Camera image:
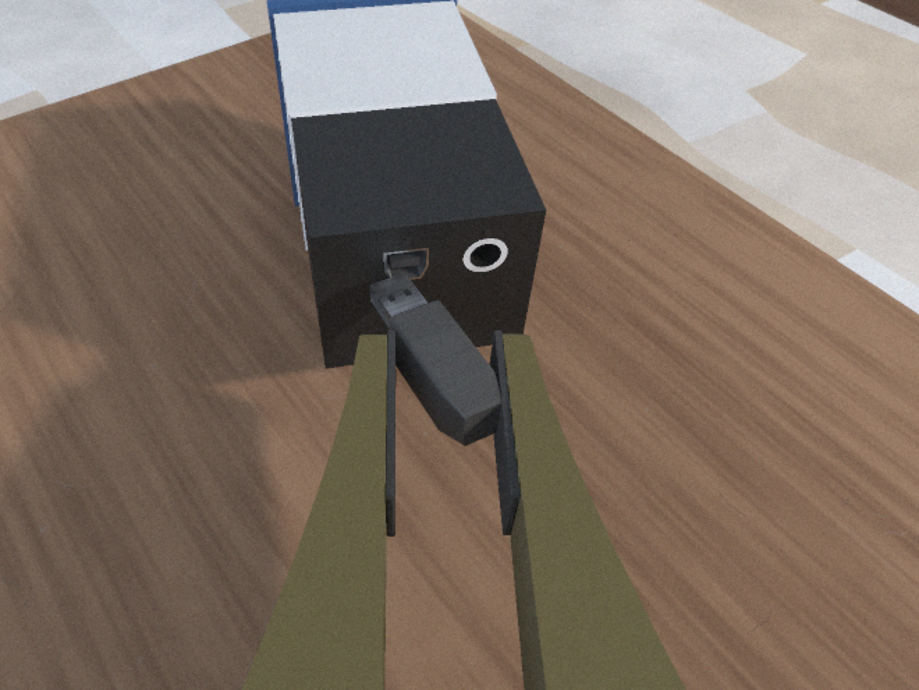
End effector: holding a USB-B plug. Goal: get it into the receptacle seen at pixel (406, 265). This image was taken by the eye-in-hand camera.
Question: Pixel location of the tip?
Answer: [387, 291]
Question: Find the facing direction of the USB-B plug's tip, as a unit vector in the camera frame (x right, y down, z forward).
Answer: [-0.47, -0.64, 0.61]
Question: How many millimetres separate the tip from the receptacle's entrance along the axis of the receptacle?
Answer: 2.9 mm
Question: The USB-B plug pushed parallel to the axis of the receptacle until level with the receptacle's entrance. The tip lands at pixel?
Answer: [385, 281]
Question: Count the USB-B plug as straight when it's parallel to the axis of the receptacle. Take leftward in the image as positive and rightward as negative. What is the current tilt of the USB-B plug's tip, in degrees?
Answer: 17°
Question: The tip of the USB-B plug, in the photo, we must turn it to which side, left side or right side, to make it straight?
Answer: right
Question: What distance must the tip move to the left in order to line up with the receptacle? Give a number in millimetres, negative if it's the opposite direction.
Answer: -5.0
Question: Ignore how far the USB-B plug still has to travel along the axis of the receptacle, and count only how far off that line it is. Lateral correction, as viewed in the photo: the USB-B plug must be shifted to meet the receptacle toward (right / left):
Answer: Right
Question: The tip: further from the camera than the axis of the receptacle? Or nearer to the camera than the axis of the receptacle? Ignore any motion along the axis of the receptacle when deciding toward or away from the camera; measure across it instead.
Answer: Further
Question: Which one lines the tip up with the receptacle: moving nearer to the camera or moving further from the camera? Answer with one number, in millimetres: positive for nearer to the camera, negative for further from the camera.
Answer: 3.1
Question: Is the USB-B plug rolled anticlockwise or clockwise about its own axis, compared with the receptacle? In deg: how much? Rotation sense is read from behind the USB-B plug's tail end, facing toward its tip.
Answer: 0 degrees
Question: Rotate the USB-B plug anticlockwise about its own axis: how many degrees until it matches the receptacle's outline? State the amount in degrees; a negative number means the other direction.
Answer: 0
